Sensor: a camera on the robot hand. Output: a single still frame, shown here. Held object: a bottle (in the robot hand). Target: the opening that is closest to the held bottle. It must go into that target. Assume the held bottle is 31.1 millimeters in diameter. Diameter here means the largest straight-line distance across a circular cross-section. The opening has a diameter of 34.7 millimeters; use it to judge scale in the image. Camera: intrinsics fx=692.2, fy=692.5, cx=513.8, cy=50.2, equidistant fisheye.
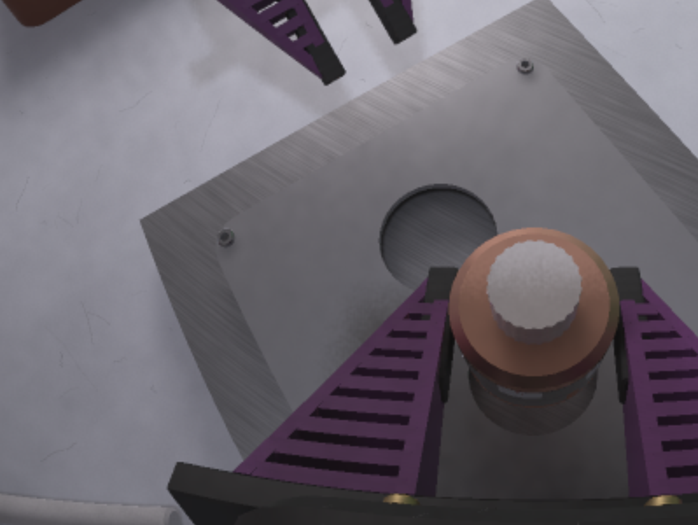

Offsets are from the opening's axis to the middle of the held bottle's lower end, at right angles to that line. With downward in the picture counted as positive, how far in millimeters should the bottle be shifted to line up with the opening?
+2 mm
